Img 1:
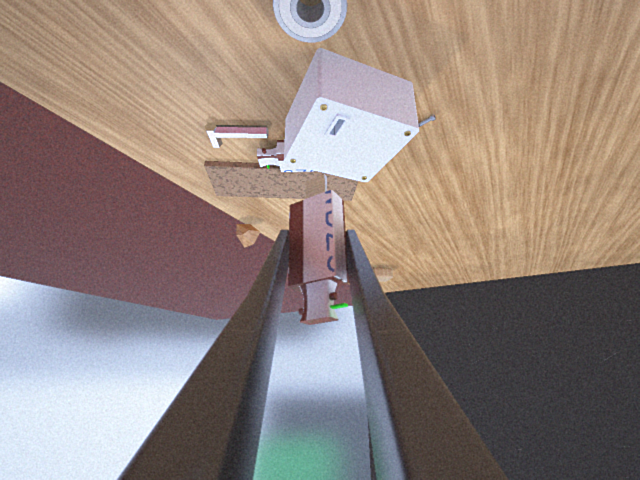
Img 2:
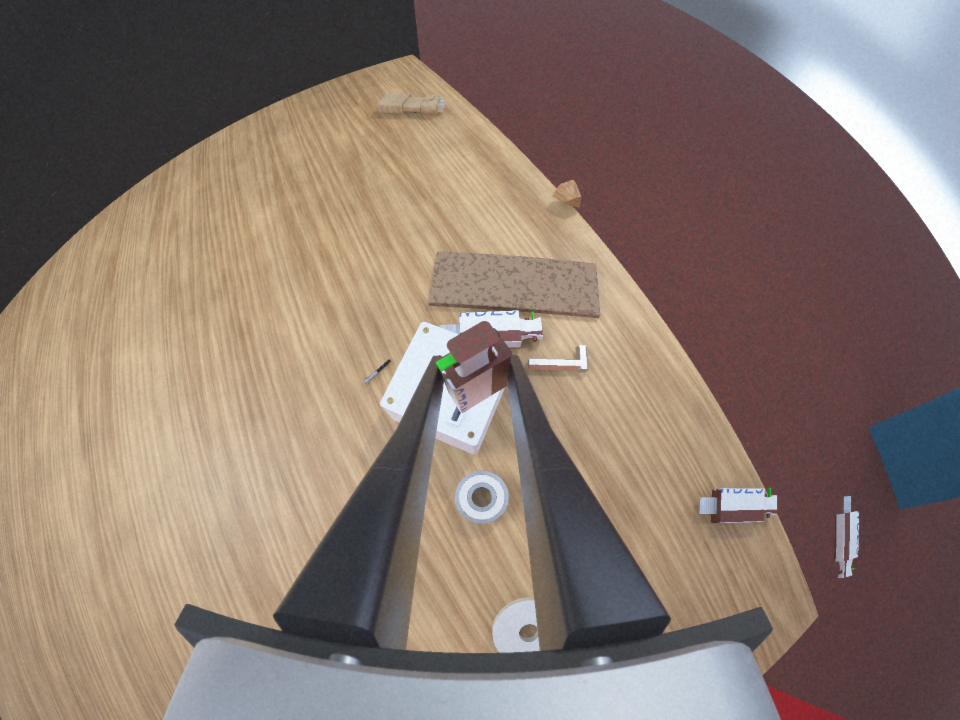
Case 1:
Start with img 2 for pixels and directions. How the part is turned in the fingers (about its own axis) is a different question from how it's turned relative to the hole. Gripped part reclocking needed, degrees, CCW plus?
-32°

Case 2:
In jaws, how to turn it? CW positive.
+32°

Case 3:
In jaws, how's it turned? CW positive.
-32°

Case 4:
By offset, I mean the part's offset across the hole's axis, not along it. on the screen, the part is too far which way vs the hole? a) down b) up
a

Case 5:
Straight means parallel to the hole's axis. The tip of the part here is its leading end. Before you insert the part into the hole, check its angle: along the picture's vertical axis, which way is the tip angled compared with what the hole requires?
Up

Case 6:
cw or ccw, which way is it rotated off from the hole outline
cw

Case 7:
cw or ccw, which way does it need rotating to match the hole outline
ccw

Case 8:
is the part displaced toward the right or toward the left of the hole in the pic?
toward the right
